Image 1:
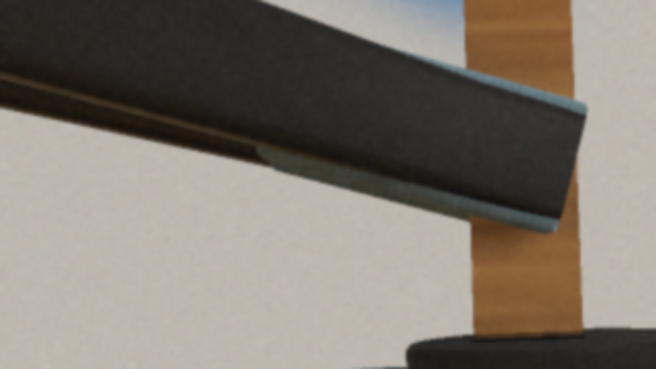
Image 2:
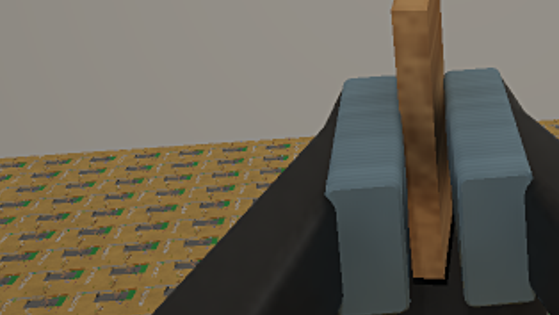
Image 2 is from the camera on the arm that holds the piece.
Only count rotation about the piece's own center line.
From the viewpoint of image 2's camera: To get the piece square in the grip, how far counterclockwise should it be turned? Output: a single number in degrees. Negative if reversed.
9.3

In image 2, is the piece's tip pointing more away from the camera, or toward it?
away
